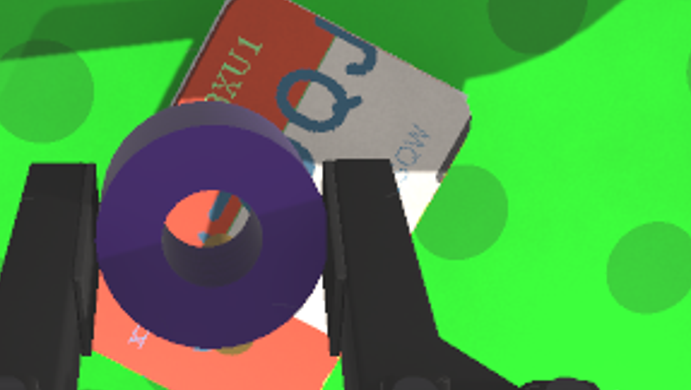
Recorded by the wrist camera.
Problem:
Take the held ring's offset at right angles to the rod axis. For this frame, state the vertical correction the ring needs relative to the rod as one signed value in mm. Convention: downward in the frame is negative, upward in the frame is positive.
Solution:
-19.2 mm
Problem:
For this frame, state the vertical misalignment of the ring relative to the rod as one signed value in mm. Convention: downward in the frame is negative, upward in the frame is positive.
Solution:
+19.2 mm
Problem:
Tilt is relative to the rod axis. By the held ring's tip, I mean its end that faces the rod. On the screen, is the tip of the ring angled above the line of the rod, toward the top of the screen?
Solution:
Yes
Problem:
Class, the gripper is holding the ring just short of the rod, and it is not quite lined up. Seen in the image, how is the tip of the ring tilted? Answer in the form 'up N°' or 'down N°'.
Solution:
up 4°
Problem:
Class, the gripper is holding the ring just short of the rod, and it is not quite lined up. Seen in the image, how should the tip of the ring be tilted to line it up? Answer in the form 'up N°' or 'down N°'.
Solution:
down 4°
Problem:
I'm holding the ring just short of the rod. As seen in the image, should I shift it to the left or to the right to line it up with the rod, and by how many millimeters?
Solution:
To the right, 3.9 mm
